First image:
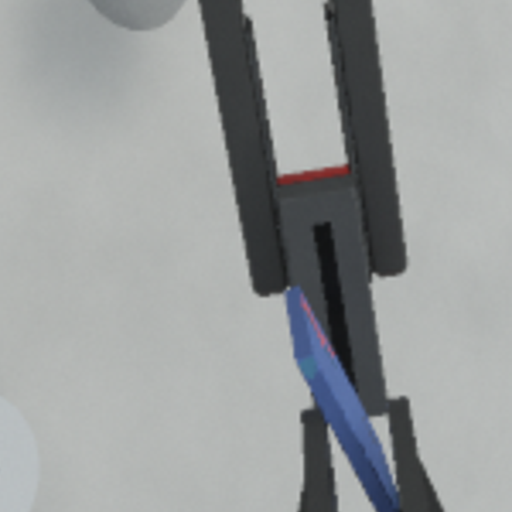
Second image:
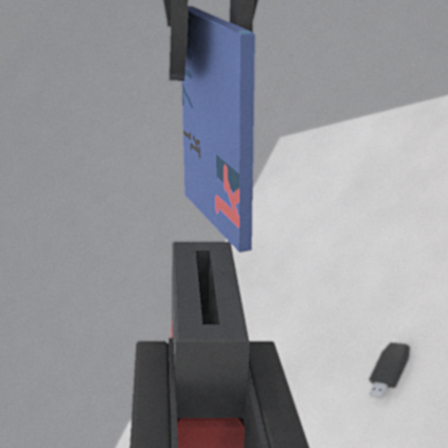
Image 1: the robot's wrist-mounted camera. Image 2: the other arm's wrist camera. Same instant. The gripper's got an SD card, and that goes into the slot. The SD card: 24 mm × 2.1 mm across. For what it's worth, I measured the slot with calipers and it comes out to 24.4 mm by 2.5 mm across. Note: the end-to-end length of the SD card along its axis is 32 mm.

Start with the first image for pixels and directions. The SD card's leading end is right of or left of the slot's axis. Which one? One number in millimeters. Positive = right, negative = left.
-1.5
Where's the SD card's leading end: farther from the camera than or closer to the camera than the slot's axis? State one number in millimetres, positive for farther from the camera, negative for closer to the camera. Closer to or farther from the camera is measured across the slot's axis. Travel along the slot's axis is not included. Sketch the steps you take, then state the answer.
The first image: leading end at (332, 368), slot at (335, 310)
The second image: leading end at (215, 221), slot at (206, 284)
Let g be the gap along the axis, d the offset away from the first image's camera, and s the offset to the right in the first image
s ≈ -1.5 mm
In the first image it looks 7.4 mm out along the axis: 0.25 g + 0.97 d + 0.02 s = 7.4
In the second image it looks 10.2 mm out along the axis: 0.88 g + 0.48 d - 0.03 s = 10.2
Solving: g = 8.6 mm, d = 5.5 mm
Answer: 5.5
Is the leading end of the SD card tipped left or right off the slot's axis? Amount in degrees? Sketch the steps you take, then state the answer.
Leading end at (332, 368)
30 mm back along its center line: (354, 448)
If it were straight, that would be at (343, 450)
The difference has a component of 11.1 px right
At about 9.43 px/mm, that's 11.1 / 9.43 = 1.2 mm
Its tail end leans asin(1.2 / 30) = 2° that way, so its leading end points left
Answer: 2° left
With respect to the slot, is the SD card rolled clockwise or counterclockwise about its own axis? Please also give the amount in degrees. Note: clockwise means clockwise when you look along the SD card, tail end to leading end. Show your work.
Across its leading end, its midline runs from (325, 371) to (340, 364)
Matched to the slot, that would run from (324, 369) to (340, 366)
So it's rolled about 18° counterclockwise
Answer: 18° counterclockwise
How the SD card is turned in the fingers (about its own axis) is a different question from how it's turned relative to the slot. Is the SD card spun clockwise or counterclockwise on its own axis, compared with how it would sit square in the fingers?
counterclockwise
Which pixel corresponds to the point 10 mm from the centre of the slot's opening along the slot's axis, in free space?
(338, 329)
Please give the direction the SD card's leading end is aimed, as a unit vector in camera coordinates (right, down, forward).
[-0.04, -0.21, 0.98]
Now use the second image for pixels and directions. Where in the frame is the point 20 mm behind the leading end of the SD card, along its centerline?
(214, 100)
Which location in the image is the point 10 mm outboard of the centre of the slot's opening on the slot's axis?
(208, 227)
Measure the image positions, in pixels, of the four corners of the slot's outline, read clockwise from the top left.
(195, 250), (210, 250), (219, 325), (202, 325)
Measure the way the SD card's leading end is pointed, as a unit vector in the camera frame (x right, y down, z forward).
[0.04, 0.90, 0.44]
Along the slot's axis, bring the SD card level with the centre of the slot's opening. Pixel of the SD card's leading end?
(214, 268)
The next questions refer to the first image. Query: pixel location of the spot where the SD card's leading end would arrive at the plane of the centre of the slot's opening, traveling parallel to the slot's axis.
(330, 349)
